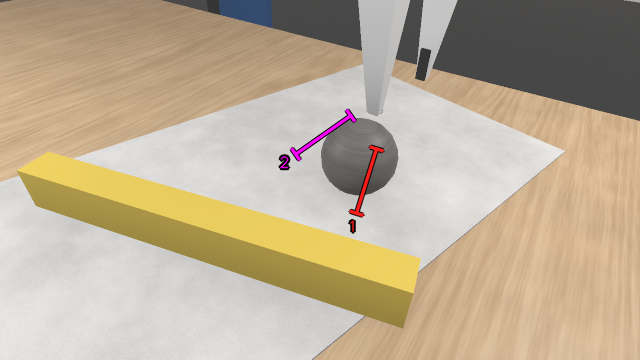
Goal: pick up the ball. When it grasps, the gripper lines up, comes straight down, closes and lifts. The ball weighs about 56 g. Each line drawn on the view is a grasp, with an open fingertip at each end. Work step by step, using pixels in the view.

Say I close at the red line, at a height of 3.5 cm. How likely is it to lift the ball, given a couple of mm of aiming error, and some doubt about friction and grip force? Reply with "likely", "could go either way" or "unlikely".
Open fingertips: [356, 213] and [376, 148]
Way in: a finger hits the ball at [374, 124].
Answer: unlikely
